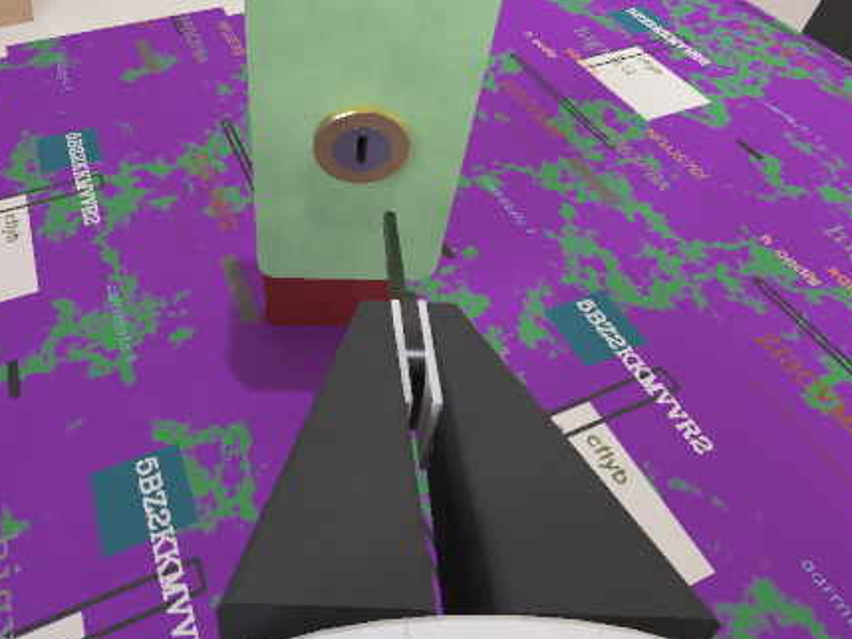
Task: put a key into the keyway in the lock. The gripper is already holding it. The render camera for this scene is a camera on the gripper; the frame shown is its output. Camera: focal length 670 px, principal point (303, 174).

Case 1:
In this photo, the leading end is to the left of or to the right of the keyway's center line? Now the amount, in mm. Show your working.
Leading end at (387, 219), keyway at (361, 149)
Gap along the axis ≈ 23.3 mm
Pushed straight in, it lands at (380, 149)
Its miss has a component of 18.4 px to the right
Scale that way ≈ 4.05 px/mm
Offset = 18.4 / 4.05 = 4.5 mm
Answer: 4.5 mm right
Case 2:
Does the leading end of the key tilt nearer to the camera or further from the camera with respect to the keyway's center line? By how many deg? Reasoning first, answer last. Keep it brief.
If it were straight, the key would be seen about 48° from end-on
It's seen about 39° from end-on
Its tail end leans 48 - 39 = 9° nearer to the camera, so its leading end points further from the camera
Answer: 9° further
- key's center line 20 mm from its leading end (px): (395, 281)
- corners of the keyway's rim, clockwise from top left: (358, 135), (368, 135), (365, 163), (355, 163)
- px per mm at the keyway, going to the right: 4.0
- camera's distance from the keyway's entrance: 16.7 cm
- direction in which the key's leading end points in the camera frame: [0.02, -0.57, 0.82]
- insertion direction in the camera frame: [0.01, -0.69, 0.72]
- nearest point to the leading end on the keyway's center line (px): (367, 219)
